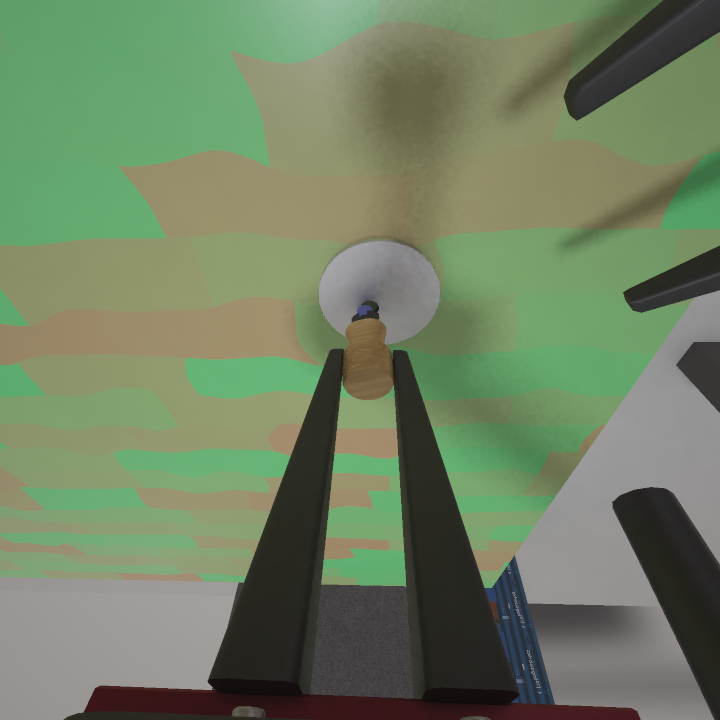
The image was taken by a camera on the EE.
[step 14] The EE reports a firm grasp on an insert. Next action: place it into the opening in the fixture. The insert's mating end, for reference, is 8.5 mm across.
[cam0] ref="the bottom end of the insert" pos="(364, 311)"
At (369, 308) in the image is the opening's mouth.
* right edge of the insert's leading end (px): (372, 311)
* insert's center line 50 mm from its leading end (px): (368, 384)
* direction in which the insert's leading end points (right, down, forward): [-0.02, -0.71, 0.70]
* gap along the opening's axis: 2 mm
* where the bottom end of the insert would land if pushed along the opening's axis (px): (364, 309)

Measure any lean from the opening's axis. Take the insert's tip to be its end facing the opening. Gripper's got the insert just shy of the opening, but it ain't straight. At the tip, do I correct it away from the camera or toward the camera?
Away

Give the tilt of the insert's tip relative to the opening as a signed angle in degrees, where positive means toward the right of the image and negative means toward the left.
-3.1°

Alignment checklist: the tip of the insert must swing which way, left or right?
right

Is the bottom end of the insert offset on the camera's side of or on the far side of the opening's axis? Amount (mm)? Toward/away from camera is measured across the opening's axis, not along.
far side, 1 mm

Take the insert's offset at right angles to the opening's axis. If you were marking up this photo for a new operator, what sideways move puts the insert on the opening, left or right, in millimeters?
Right, 3 mm

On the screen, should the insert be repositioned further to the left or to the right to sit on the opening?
It should be repositioned further to the right.
